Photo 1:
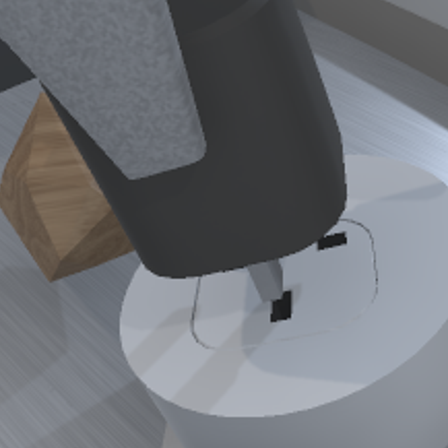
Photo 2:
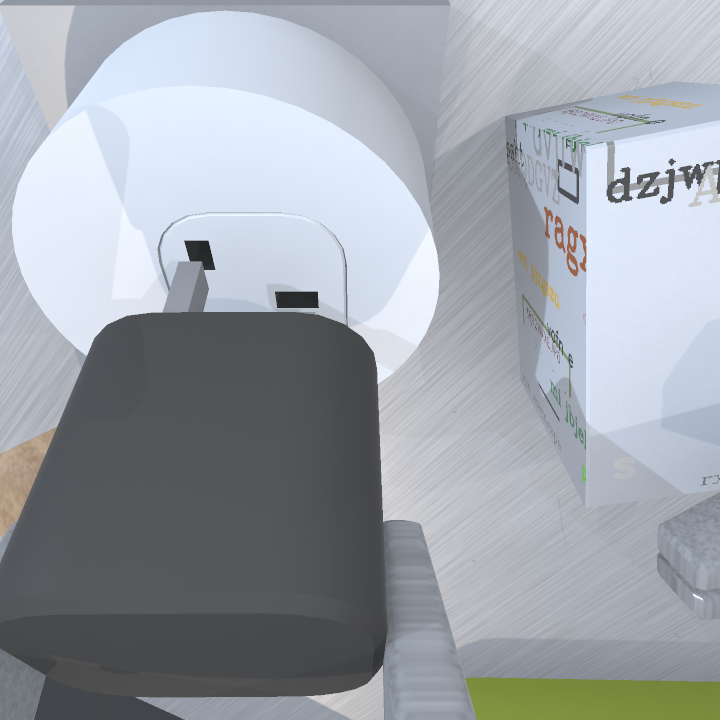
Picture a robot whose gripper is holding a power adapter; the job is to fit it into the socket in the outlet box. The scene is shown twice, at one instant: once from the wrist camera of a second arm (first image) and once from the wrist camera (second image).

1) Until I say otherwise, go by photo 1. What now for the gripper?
It's lined up and straight, so slide it straight in.
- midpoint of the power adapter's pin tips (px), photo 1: (275, 263)
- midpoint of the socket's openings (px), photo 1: (282, 281)
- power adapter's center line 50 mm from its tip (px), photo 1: (181, 52)
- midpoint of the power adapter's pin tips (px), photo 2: (256, 318)
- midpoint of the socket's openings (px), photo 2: (259, 300)
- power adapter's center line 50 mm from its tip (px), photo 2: (214, 577)
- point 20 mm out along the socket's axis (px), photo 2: (246, 377)
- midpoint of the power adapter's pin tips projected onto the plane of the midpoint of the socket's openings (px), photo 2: (259, 300)
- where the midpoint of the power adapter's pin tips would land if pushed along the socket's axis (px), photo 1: (282, 281)
